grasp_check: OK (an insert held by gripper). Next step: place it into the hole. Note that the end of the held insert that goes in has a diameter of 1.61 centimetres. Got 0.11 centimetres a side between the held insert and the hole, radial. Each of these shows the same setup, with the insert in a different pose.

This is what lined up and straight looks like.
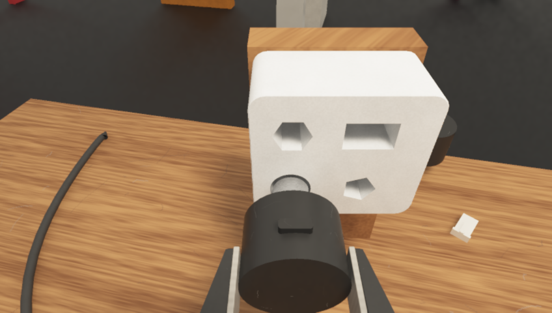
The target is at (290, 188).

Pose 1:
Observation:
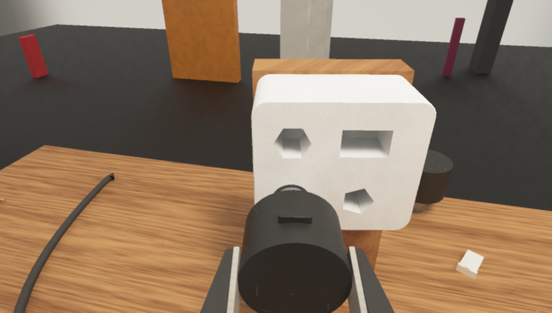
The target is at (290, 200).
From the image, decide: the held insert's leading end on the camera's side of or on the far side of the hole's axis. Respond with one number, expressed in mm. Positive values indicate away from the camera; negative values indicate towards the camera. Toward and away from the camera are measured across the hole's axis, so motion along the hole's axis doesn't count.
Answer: -0.1
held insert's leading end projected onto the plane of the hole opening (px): (291, 200)

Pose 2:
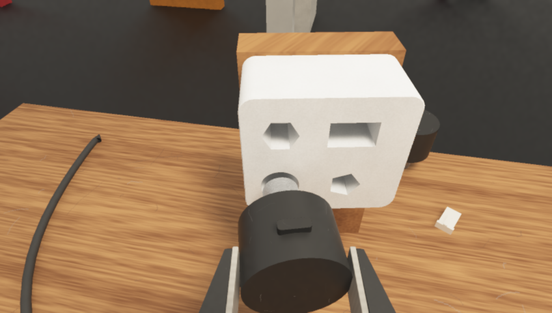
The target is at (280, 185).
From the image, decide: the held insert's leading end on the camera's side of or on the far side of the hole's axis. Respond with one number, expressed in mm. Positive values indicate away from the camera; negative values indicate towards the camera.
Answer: -5.4
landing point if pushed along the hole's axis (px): (279, 177)

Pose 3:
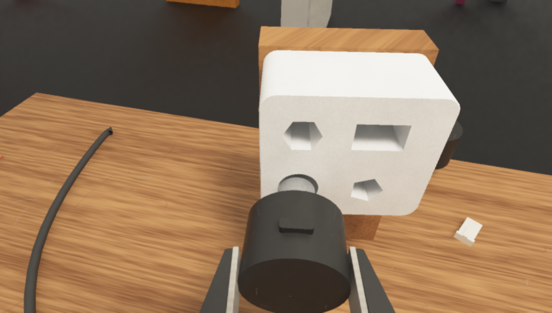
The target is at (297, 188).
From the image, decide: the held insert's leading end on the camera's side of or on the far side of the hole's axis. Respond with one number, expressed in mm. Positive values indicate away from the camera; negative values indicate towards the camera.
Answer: 0.0
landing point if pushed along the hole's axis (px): (296, 188)

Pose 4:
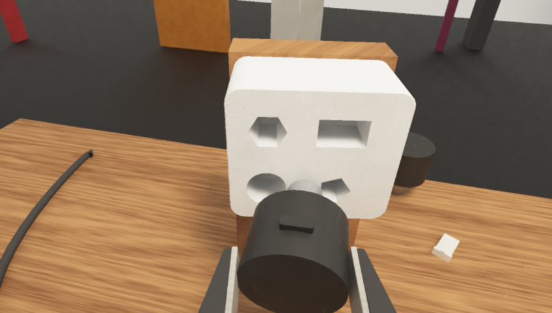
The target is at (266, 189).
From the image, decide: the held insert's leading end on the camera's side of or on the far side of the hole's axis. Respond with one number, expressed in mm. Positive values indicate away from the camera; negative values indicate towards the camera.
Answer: 1.2
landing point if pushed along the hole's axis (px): (305, 189)

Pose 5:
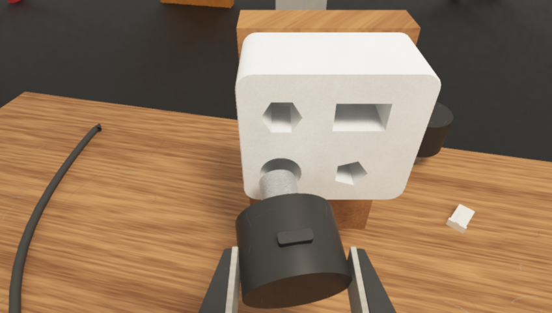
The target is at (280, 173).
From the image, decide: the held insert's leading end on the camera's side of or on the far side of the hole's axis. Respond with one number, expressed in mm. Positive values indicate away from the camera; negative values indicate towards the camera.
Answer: 0.0
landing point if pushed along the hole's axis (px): (276, 173)

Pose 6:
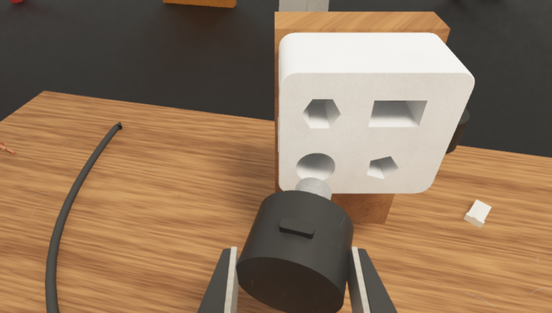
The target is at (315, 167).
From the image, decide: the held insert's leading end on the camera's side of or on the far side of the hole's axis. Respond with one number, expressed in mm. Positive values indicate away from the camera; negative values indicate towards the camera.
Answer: 2.7
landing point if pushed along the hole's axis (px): (312, 172)

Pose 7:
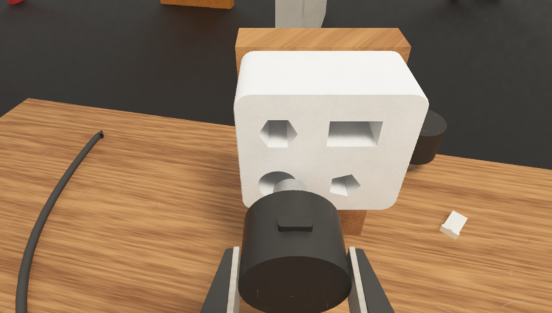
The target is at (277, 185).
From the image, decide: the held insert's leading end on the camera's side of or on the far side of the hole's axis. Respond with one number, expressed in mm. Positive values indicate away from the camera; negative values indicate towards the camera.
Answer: -0.2
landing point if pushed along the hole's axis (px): (290, 184)
